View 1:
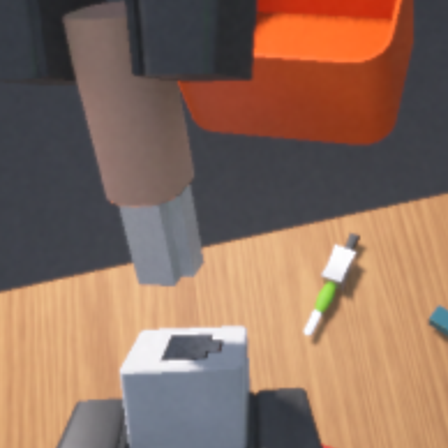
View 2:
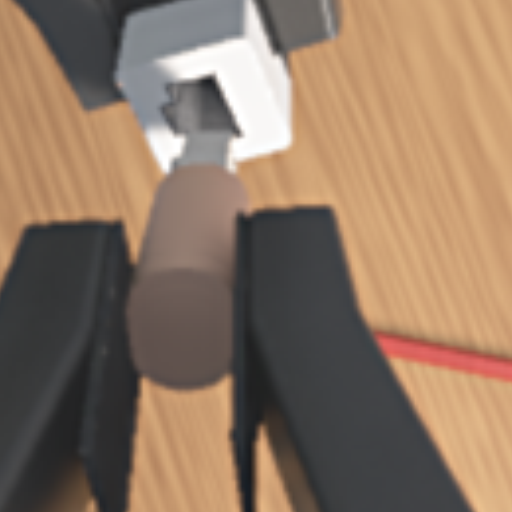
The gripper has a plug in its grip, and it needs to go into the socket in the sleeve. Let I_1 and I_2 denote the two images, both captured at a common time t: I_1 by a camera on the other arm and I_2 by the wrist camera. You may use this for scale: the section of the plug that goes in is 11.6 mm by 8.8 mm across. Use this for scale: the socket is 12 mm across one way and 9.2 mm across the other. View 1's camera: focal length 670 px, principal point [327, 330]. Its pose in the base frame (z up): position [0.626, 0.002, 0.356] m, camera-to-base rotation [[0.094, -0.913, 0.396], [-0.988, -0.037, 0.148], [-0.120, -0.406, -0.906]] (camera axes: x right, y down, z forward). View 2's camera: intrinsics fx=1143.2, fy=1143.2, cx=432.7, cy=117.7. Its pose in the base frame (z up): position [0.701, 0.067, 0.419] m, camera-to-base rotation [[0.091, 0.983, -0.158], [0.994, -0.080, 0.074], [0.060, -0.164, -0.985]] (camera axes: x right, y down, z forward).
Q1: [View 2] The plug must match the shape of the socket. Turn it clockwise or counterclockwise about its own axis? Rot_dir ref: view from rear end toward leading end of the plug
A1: counterclockwise
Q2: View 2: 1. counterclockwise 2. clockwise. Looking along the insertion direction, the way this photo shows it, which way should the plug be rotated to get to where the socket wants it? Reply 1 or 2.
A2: 1
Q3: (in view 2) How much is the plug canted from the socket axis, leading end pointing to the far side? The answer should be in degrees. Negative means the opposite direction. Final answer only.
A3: 14.4
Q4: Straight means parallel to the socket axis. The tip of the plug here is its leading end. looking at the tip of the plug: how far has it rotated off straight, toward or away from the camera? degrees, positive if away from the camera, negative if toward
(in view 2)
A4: +14.4°
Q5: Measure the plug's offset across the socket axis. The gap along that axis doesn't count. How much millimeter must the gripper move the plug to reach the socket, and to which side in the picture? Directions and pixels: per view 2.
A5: 1.7 mm to the left
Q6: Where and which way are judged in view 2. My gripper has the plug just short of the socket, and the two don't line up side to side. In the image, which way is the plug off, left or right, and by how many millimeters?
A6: Right, 1.7 mm
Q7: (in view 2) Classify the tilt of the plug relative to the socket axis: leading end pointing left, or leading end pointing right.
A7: right
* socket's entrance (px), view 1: [188, 346]
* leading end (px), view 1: [169, 269]
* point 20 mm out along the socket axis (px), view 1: [178, 238]
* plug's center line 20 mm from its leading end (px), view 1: [146, 158]
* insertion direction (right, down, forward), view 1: [0.01, 0.94, 0.33]
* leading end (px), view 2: [212, 168]
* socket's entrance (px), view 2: [205, 111]
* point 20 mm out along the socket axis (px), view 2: [198, 198]
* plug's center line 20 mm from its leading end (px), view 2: [200, 236]
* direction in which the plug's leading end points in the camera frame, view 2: [-0.10, -0.38, 0.92]
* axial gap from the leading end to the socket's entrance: 14.6 mm
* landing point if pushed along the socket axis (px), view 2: [217, 107]
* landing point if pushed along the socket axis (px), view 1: [177, 347]
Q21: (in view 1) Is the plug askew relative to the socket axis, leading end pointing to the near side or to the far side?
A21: far side
